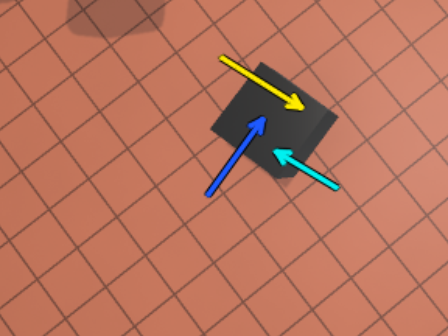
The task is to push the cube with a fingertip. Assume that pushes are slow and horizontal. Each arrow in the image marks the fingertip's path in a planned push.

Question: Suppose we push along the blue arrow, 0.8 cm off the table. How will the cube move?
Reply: It slides, and turns clockwise by about 25° (seen from above).
